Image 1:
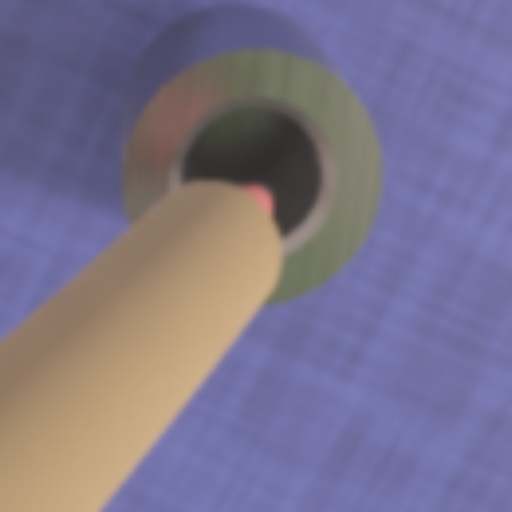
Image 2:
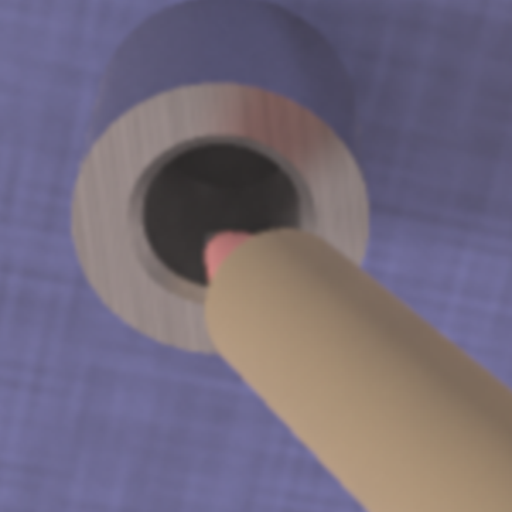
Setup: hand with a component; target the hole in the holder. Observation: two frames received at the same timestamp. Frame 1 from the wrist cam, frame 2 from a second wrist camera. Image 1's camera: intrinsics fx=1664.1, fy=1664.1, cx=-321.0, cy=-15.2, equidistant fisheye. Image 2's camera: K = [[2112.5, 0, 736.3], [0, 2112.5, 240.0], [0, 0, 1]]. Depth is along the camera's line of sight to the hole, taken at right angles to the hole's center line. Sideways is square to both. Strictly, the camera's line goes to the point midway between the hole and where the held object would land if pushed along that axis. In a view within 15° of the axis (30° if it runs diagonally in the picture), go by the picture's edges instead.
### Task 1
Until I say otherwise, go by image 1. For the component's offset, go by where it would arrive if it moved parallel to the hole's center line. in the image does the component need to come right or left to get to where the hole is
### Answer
left

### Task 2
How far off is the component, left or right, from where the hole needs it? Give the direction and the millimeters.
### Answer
1 mm right

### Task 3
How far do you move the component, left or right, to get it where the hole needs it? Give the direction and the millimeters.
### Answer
1 mm left

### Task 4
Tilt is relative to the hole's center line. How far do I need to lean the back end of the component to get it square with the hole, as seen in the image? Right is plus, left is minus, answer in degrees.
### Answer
18°
